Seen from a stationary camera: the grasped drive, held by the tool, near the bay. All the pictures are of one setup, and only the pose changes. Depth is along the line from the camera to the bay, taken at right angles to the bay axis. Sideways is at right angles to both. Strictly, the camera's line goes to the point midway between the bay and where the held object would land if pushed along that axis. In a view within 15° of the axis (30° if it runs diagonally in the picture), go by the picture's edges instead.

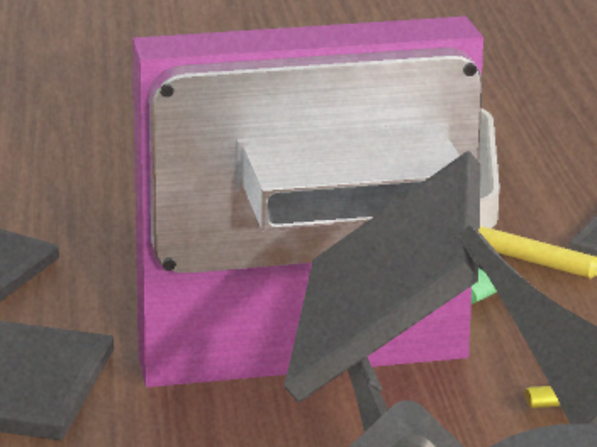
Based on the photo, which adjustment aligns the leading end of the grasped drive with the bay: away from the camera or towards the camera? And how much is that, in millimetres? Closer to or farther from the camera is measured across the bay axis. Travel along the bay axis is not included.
Away, 10.8 mm

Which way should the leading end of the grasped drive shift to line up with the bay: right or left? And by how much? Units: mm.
Left, 6.6 mm

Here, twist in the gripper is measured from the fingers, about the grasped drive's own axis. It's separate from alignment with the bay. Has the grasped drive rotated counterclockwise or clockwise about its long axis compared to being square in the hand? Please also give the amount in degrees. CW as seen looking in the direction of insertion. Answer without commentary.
Clockwise, 10°

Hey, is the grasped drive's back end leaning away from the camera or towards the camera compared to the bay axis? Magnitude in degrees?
Towards, 12°

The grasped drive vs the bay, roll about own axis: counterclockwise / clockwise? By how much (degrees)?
Counterclockwise, 40°

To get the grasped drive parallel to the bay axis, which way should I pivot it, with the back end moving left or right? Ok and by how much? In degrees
Right, 14°
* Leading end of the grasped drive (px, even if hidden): [395, 212]
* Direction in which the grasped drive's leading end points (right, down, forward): [0.16, -0.25, 0.95]
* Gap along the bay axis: 33.8 mm

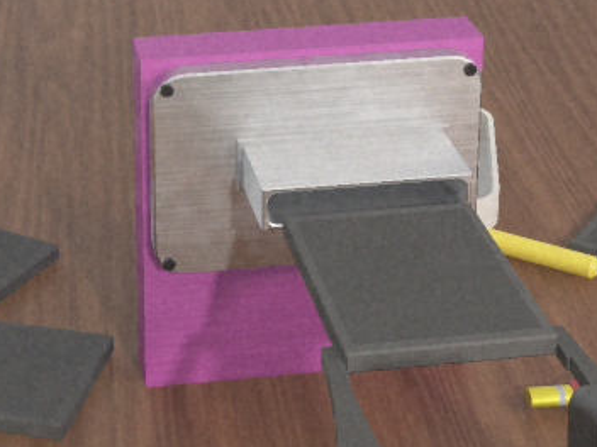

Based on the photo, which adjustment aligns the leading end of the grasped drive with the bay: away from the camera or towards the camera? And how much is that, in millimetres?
0.0 mm

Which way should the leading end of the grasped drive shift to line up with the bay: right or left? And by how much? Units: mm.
0.0 mm

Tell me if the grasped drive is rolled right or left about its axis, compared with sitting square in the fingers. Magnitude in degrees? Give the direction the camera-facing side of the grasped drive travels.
0°

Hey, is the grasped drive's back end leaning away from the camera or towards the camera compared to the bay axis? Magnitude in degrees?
0°

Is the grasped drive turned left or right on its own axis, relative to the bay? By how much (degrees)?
0°

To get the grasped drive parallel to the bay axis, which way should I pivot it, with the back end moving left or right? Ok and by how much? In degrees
0°
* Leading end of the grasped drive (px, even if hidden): [376, 218]
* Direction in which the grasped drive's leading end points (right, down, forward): [-0.15, -0.32, 0.93]
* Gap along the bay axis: 12.5 mm

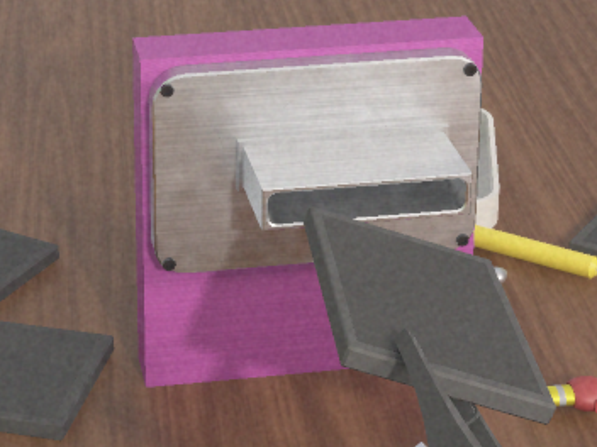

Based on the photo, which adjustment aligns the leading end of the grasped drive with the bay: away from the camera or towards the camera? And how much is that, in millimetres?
Towards, 1.4 mm

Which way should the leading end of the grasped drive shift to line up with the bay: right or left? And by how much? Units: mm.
Left, 2.4 mm

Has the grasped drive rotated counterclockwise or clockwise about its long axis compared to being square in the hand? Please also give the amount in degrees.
Counterclockwise, 30°

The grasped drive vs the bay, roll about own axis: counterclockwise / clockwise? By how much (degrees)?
Clockwise, 20°

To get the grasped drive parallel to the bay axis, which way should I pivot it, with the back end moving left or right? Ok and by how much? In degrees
Right, 5°
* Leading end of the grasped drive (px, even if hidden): [397, 241]
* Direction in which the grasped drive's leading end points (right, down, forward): [-0.06, -0.32, 0.94]
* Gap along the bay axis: 30.3 mm

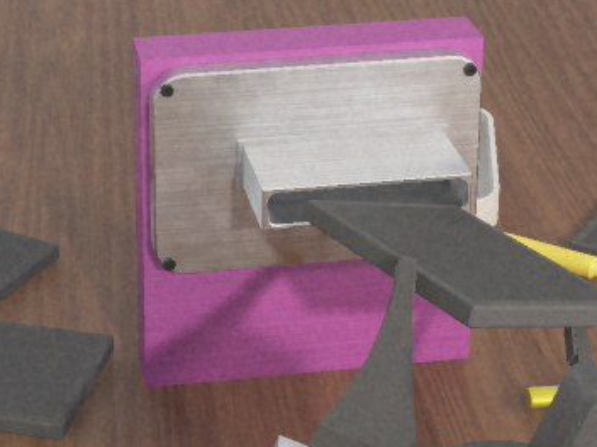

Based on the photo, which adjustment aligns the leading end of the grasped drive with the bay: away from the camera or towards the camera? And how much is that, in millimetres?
Away, 1.5 mm

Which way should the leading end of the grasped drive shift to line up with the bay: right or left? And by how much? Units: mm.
Left, 2.3 mm

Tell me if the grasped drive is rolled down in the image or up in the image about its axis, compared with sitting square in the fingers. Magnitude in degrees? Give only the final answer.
Down, 11°

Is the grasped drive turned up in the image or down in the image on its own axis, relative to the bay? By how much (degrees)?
Up, 16°

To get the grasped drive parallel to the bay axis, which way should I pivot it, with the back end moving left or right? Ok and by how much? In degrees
Left, 20°
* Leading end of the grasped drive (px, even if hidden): [380, 211]
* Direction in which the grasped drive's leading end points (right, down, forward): [-0.50, -0.24, 0.83]
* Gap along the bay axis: 12.0 mm

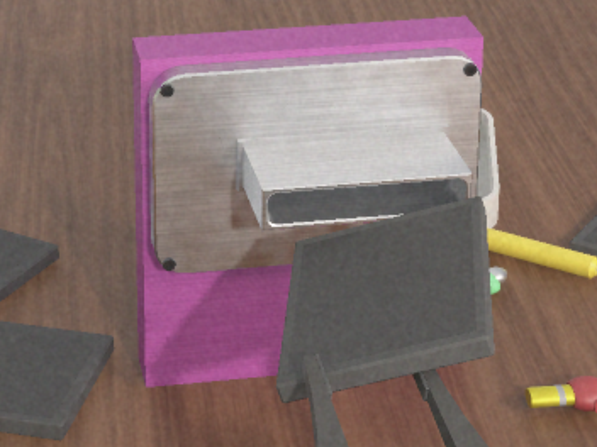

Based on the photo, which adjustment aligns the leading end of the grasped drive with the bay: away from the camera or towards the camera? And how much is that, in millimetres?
Towards, 3.0 mm

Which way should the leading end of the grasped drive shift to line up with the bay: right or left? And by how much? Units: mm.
Left, 2.6 mm

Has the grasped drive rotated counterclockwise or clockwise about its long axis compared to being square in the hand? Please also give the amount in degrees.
Counterclockwise, 23°

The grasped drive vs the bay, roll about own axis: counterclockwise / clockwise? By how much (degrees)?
Counterclockwise, 19°

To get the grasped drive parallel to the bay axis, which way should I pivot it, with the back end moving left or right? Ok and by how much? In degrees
Right, 15°
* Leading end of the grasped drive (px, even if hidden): [389, 226]
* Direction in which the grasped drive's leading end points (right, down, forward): [0.12, -0.34, 0.93]
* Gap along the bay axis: 16.8 mm

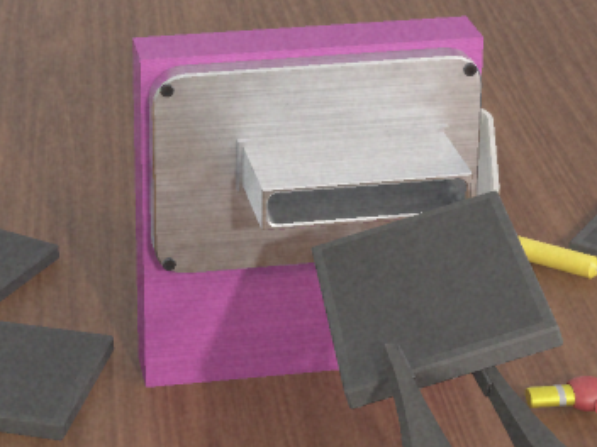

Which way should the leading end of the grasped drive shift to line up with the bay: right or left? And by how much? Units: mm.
Left, 7.6 mm

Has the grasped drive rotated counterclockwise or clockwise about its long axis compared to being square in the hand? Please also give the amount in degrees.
Counterclockwise, 29°

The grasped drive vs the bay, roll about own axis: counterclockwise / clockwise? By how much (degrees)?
Counterclockwise, 18°

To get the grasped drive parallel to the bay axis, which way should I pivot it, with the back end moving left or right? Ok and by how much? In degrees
Right, 6°
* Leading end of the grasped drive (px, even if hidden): [405, 226]
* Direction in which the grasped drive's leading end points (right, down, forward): [-0.05, -0.33, 0.94]
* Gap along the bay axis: 20.1 mm

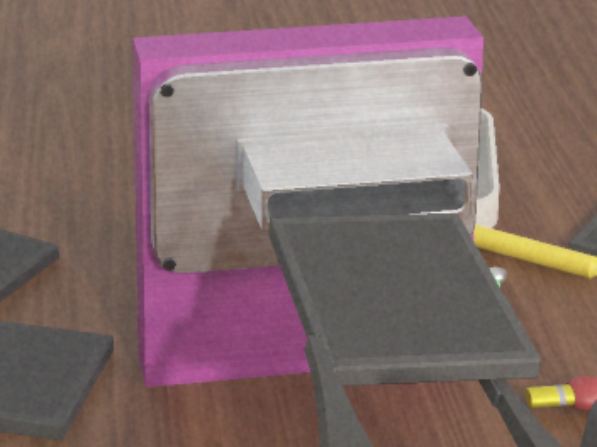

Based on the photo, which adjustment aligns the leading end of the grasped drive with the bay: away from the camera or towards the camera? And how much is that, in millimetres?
Away, 2.8 mm

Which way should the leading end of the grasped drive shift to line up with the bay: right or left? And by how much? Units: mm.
Right, 5.0 mm

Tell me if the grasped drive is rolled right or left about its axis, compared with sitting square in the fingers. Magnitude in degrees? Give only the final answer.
Left, 12°

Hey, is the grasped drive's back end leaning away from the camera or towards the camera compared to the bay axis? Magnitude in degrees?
Away, 2°

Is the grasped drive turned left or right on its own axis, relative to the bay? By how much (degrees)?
Right, 3°

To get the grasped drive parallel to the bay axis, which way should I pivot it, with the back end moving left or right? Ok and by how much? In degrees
Right, 2°
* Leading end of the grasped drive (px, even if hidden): [363, 223]
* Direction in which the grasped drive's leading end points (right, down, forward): [-0.15, -0.36, 0.92]
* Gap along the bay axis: 16.2 mm

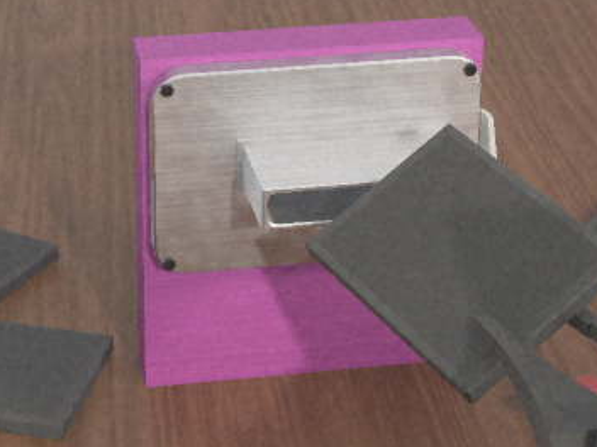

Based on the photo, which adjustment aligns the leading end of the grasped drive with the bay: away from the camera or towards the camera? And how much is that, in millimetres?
Away, 8.1 mm

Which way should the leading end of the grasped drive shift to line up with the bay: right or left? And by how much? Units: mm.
Left, 6.2 mm

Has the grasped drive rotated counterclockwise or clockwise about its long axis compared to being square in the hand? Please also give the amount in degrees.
Counterclockwise, 29°

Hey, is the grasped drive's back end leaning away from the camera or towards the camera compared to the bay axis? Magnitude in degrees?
Away, 16°

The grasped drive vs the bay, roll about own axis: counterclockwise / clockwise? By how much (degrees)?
Counterclockwise, 29°

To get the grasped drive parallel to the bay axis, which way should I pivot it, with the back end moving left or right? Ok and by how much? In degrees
Left, 15°
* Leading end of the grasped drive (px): [379, 187]
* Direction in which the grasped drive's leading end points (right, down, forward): [-0.49, -0.38, 0.78]
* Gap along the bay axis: 9.2 mm
